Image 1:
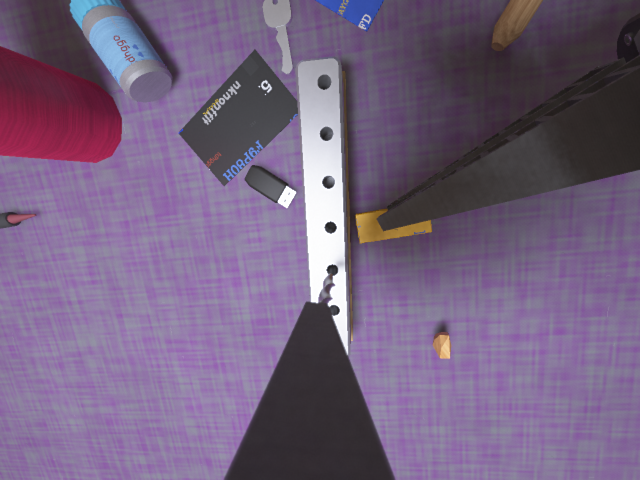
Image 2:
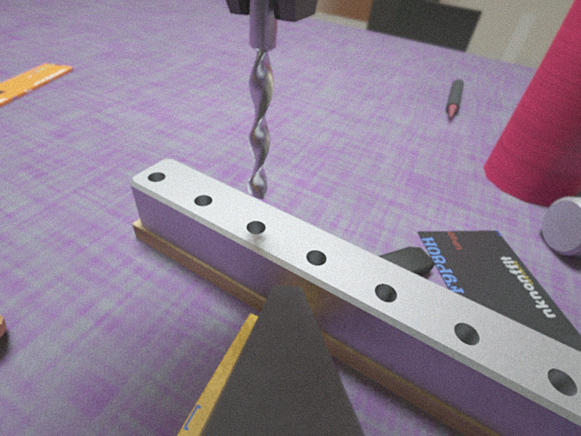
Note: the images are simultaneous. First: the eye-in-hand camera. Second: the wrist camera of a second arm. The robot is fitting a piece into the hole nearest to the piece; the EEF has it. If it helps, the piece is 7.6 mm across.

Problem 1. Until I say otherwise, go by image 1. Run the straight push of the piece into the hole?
Yes. It's lined up and straight, so guide it straight in.
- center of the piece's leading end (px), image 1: (330, 279)
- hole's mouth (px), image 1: (332, 270)
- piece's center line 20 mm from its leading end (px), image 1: (327, 291)
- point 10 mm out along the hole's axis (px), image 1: (331, 274)
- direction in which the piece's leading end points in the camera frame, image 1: [0.13, -0.20, 0.97]
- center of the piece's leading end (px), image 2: (256, 194)
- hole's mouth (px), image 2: (256, 227)
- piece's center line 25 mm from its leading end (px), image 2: (259, 136)
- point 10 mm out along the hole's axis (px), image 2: (256, 209)
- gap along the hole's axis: 17.6 mm
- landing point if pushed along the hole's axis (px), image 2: (255, 227)
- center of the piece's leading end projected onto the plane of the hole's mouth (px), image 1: (332, 270)
